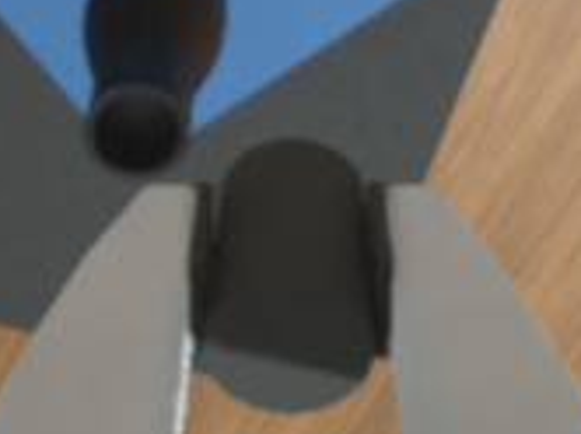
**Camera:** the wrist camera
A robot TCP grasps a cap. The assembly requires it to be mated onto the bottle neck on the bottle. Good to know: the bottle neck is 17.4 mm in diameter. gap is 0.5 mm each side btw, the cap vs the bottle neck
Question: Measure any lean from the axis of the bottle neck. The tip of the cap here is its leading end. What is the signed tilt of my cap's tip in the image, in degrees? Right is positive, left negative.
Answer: 3°

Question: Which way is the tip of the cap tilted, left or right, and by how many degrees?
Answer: Right, 3 degrees

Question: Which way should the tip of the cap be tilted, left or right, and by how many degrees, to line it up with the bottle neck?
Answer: Left, 3 degrees

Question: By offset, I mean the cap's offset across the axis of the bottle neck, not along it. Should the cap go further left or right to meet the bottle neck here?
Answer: left

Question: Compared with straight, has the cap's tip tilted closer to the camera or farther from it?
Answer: Closer to the camera.

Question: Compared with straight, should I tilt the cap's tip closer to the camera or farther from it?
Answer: Farther from the camera.

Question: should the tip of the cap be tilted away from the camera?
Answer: yes

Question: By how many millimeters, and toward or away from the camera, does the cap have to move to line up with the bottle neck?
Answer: 3.1 mm toward the camera.

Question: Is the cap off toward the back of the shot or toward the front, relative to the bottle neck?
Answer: Toward the back
